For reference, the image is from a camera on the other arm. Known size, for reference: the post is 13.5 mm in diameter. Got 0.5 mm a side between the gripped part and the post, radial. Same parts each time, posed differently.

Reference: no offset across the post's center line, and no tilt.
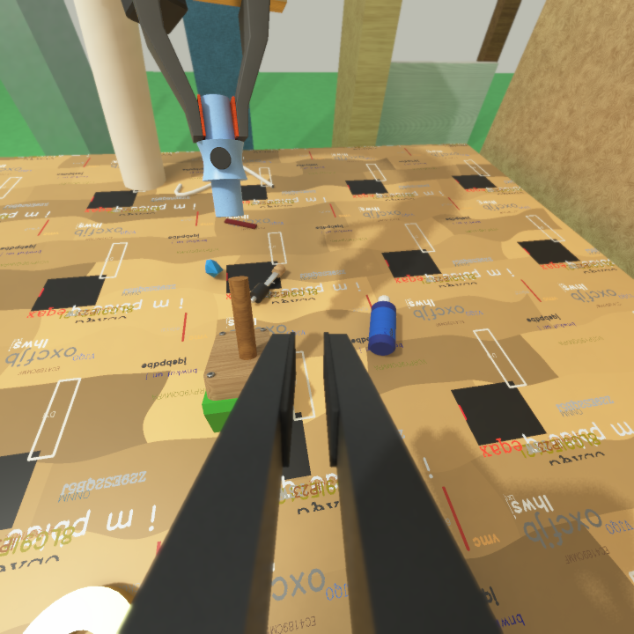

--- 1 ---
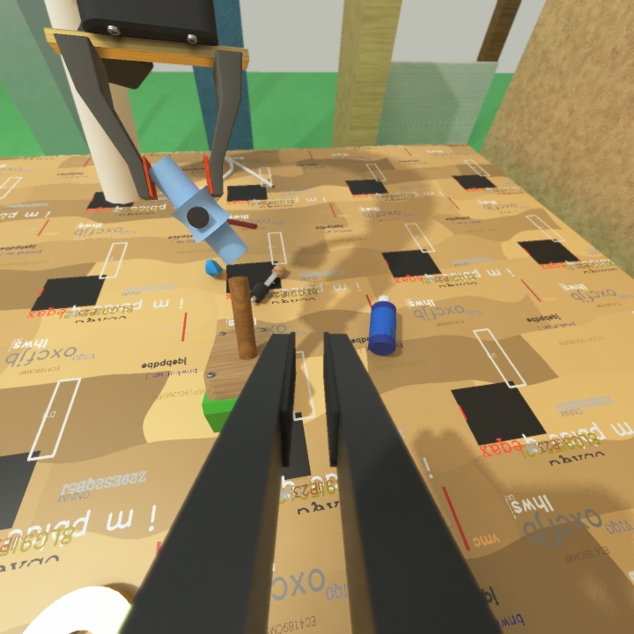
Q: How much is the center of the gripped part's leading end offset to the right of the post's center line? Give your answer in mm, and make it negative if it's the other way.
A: 1

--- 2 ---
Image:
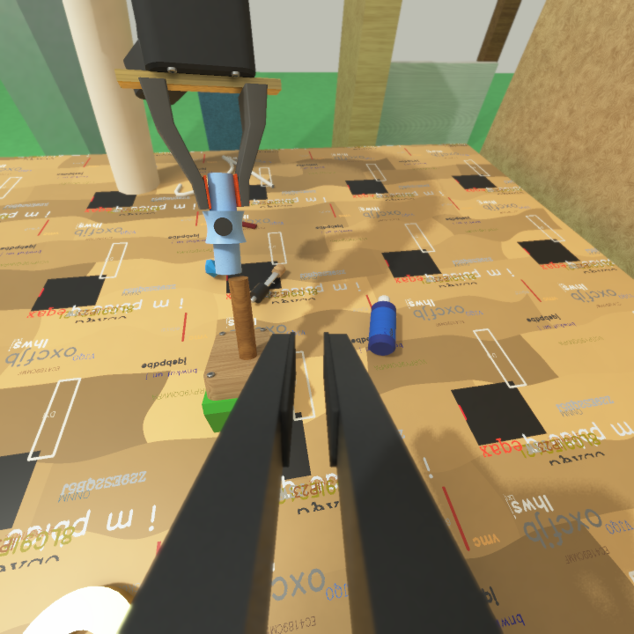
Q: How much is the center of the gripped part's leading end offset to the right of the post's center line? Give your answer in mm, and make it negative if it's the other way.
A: -6

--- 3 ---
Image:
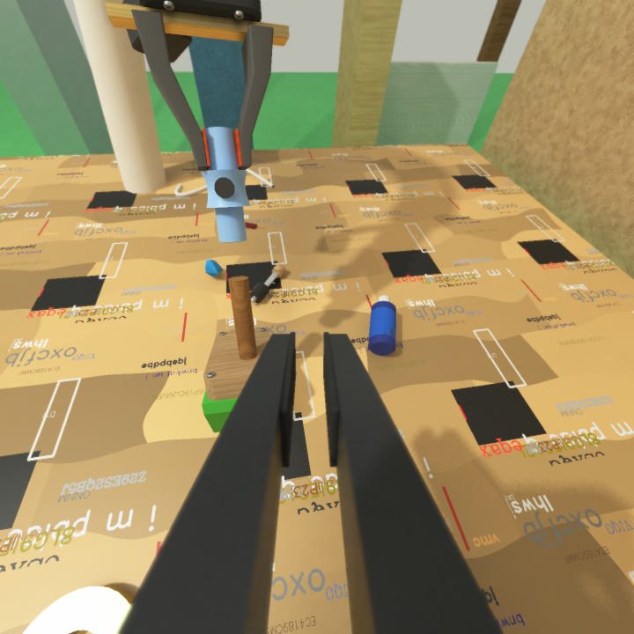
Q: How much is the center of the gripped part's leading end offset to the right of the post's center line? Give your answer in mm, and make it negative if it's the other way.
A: 0

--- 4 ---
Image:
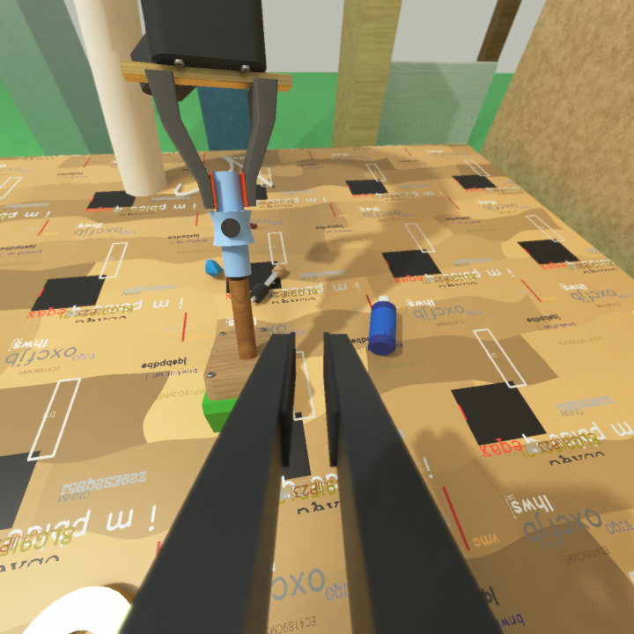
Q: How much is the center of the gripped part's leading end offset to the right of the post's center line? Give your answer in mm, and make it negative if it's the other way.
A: 0

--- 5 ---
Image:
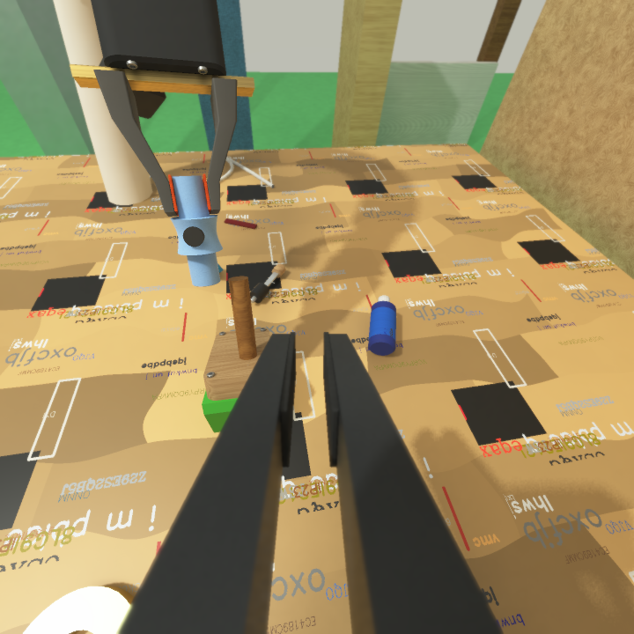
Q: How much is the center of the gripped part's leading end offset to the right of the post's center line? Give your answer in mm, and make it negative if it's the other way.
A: -21

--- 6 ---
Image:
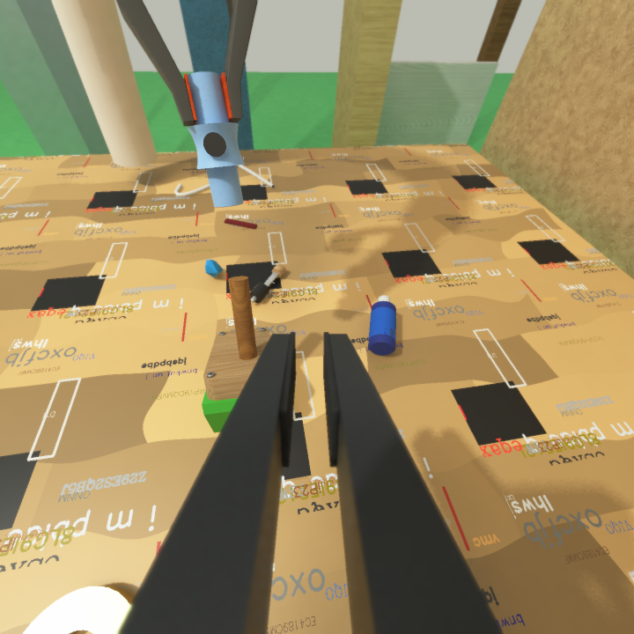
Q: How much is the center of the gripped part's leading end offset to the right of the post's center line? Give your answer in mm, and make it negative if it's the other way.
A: 0

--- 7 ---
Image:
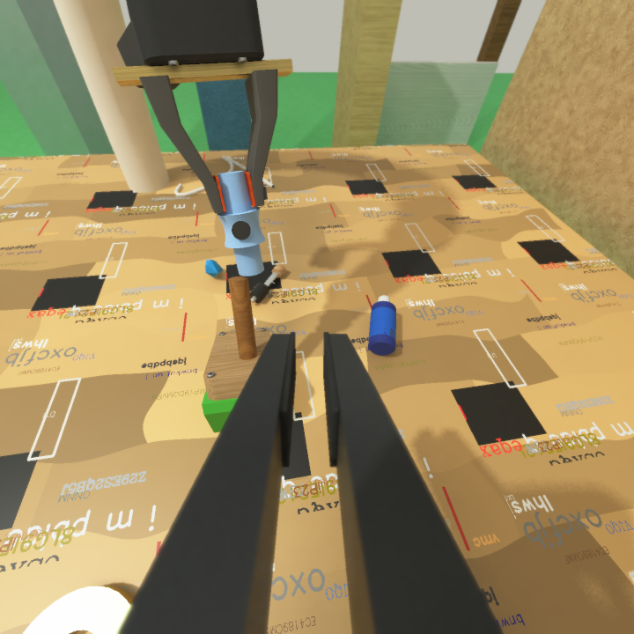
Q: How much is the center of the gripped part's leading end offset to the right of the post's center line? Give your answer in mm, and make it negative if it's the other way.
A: 10
